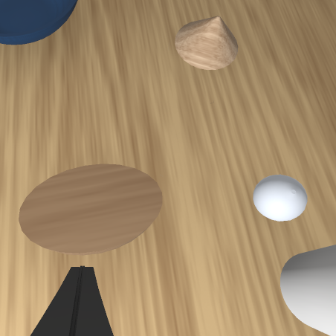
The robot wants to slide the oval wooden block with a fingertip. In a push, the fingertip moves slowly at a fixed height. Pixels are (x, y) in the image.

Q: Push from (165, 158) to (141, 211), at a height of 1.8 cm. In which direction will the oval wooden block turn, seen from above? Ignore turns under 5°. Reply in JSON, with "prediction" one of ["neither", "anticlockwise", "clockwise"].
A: {"prediction": "clockwise"}
